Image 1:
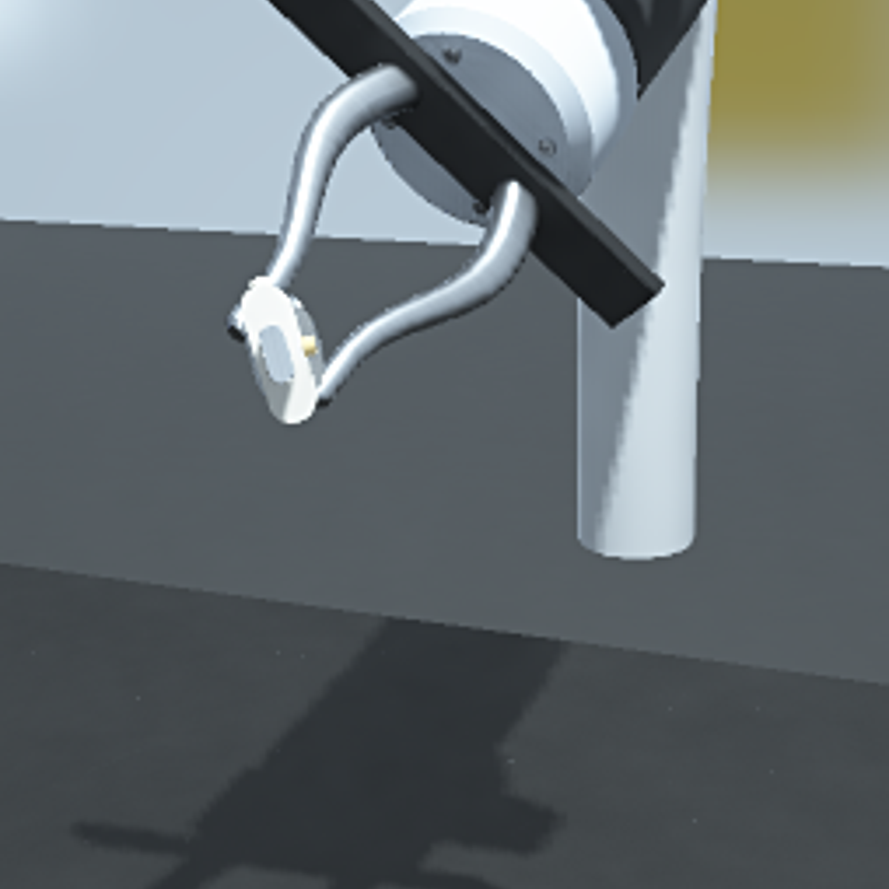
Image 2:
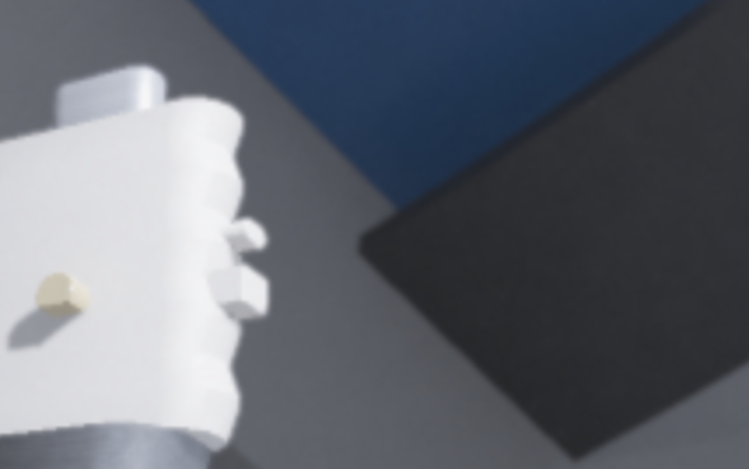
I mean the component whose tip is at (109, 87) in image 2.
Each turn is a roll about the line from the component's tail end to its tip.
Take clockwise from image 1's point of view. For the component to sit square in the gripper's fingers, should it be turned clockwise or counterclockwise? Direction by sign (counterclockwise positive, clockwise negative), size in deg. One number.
31
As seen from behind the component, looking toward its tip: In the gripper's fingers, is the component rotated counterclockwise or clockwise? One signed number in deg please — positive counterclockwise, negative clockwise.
31
